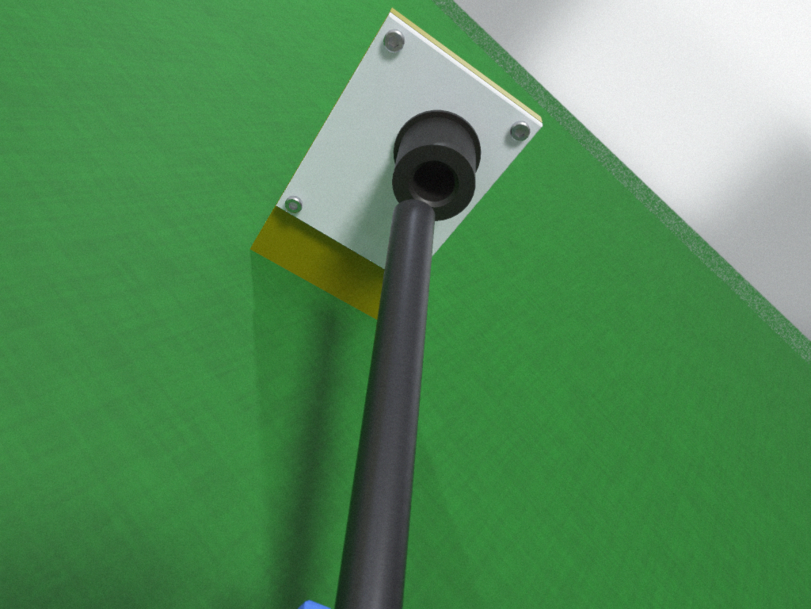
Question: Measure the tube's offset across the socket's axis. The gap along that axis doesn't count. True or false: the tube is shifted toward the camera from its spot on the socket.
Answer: False
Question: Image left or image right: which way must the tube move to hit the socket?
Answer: Image right
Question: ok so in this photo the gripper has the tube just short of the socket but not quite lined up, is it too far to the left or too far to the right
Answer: too far to the left
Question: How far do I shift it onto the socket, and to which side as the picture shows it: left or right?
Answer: 4.9 mm to the right
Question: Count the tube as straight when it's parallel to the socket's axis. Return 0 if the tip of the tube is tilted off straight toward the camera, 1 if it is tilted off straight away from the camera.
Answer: 0
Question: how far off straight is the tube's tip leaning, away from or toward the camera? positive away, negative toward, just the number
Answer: -13°
